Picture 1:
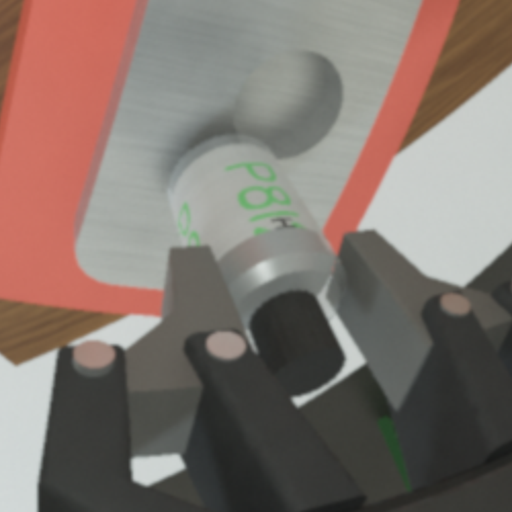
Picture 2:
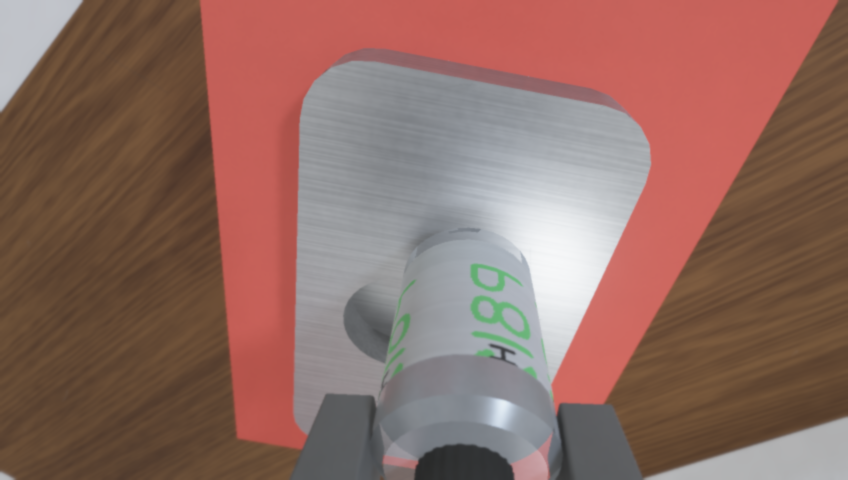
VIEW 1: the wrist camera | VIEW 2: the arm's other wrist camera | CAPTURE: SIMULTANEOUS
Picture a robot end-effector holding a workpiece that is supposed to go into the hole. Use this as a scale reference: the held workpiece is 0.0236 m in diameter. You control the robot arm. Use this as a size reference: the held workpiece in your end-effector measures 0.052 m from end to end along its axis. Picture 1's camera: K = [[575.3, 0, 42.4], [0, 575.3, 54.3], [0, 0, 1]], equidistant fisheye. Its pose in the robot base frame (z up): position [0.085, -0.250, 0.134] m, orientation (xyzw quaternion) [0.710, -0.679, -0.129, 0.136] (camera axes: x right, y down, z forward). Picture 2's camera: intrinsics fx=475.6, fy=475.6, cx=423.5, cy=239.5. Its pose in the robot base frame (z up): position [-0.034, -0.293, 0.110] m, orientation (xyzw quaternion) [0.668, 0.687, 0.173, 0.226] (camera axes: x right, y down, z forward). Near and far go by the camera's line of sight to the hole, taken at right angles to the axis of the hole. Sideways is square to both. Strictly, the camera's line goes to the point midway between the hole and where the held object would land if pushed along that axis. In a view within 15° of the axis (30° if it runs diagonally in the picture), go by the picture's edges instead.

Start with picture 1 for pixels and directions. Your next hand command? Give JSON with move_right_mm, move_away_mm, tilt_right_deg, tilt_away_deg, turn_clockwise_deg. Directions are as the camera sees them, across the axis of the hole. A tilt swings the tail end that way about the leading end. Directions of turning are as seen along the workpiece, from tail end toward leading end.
{"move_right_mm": 20.1, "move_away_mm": -3.9, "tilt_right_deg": 0, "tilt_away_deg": 0, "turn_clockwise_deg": 0}
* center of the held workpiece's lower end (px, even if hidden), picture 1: (221, 178)
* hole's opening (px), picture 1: (290, 107)
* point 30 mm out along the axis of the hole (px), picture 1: (354, 188)
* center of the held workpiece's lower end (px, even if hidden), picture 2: (466, 275)
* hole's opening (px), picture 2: (401, 325)
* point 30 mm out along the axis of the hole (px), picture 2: (379, 454)
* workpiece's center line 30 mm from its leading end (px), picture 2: (465, 407)
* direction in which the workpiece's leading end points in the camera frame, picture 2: [0.08, -0.54, 0.84]
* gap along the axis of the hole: 2.2 mm
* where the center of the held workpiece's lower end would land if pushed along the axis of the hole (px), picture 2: (466, 268)
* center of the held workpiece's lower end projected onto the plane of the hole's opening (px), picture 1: (218, 172)
